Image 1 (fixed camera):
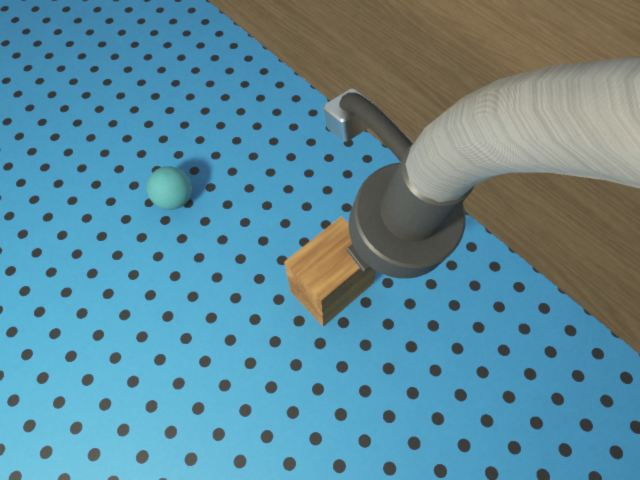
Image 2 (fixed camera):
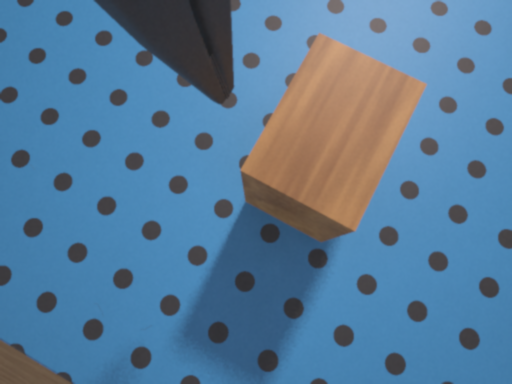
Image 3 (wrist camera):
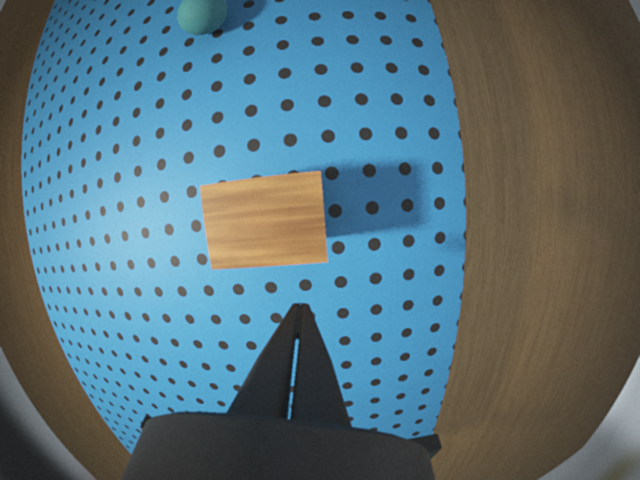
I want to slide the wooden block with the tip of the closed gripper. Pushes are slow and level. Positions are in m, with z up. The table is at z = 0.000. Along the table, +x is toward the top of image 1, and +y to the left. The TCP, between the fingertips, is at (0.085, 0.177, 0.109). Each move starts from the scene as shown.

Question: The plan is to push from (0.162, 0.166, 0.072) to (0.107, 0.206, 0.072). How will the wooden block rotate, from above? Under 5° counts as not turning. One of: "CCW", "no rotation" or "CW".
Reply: CW

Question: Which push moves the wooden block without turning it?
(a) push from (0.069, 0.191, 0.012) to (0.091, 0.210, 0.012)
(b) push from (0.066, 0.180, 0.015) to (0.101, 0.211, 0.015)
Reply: (a)

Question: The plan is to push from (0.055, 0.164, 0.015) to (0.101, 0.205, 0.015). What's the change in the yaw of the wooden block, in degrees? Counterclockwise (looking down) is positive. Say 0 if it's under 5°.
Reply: 9

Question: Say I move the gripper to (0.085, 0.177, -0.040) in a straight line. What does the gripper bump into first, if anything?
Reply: The table
